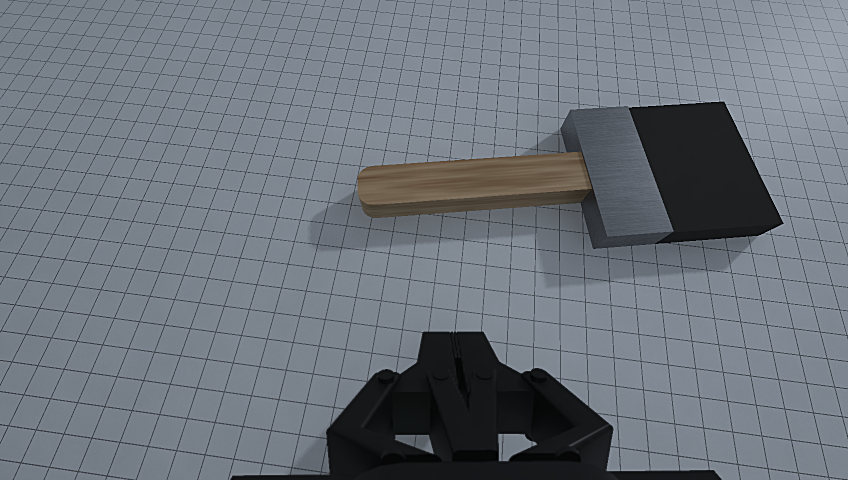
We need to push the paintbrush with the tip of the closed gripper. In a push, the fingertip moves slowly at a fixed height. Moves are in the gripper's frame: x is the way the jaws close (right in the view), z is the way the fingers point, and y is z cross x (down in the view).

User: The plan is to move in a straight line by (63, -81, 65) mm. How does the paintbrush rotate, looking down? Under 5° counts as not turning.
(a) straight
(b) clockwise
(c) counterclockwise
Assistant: b

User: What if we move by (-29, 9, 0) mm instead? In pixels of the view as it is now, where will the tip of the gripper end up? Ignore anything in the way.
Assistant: (371, 371)

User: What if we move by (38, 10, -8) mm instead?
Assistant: (566, 385)
